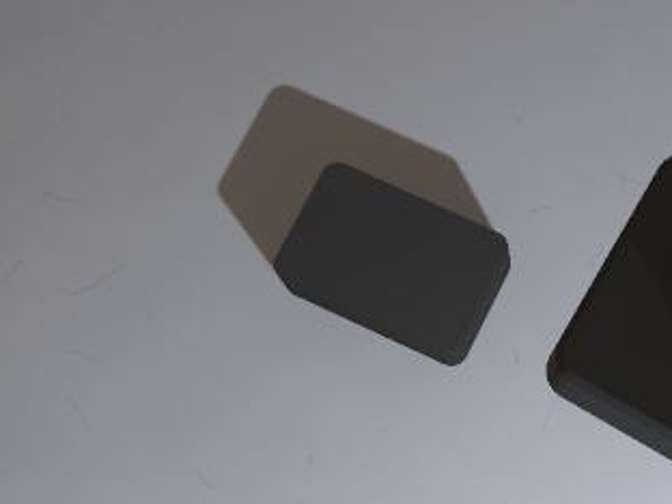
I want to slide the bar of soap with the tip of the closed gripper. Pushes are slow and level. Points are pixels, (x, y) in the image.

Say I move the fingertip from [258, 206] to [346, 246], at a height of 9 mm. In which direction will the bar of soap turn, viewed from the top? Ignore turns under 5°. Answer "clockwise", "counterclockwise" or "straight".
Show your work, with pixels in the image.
In the image, it goes mostly right.
The center of mass is at [394, 264].
The push's line passes through the center of mass.
Pushing right, through the center of mass, slides it with almost no turn.
Answer: straight
